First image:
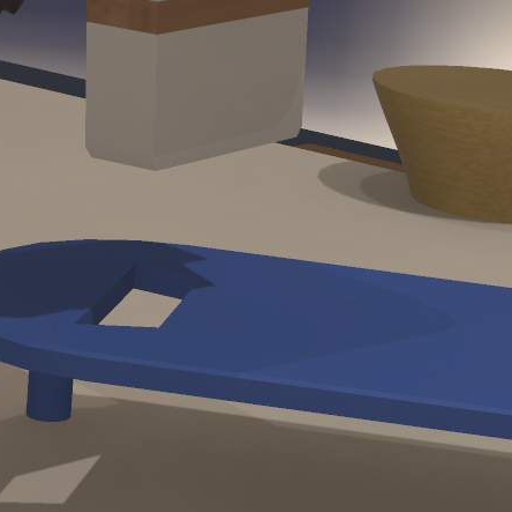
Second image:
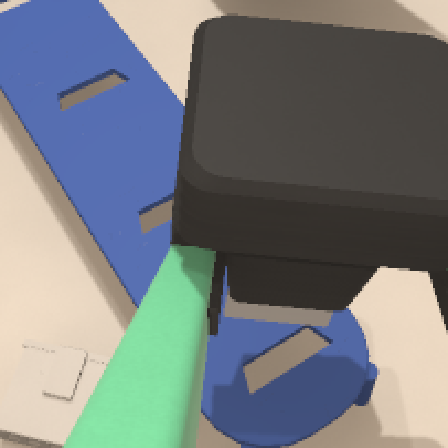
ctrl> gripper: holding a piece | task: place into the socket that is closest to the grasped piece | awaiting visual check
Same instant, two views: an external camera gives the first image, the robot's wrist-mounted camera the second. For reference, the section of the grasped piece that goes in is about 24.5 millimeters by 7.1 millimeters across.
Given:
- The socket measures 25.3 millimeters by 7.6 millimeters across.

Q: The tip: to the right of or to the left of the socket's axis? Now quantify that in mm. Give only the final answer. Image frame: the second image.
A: 3 mm left

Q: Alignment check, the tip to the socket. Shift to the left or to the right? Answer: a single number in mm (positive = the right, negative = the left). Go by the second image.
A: 3

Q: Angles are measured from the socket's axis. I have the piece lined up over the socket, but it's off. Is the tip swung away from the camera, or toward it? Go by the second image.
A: Toward the camera.

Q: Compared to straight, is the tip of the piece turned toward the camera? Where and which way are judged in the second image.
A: Yes

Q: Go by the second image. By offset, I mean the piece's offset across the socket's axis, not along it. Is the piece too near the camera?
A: No

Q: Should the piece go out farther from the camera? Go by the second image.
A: No

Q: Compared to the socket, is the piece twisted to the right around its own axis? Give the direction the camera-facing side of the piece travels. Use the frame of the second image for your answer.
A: no

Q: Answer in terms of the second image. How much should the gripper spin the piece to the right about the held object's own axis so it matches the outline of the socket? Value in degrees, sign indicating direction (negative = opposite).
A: 36

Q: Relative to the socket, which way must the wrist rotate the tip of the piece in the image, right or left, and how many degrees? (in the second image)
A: Right, 6 degrees

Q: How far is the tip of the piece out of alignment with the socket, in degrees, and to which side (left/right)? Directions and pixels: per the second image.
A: 6 degrees, left

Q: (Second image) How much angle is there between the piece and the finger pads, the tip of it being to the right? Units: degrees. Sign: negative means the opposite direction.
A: -7

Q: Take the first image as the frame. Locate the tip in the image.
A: (205, 144)

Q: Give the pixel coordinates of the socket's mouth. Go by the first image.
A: (143, 297)

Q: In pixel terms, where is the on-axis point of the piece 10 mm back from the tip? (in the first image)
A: (208, 45)

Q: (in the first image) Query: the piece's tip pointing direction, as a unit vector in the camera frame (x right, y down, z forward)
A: [-0.07, 0.92, 0.39]

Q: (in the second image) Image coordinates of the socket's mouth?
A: (284, 355)

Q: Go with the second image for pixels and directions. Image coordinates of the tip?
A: (275, 309)

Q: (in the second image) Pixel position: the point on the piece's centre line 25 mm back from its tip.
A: (291, 250)

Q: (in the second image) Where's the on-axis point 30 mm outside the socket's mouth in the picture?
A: (288, 298)

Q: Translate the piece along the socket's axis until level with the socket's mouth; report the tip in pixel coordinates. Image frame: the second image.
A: (273, 338)

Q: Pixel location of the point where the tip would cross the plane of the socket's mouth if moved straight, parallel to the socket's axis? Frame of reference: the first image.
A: (191, 304)

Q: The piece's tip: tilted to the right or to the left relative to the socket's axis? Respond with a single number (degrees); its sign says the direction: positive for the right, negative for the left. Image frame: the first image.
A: 3

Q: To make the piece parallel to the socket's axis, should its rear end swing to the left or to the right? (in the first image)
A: right

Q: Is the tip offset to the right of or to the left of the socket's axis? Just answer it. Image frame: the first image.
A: right
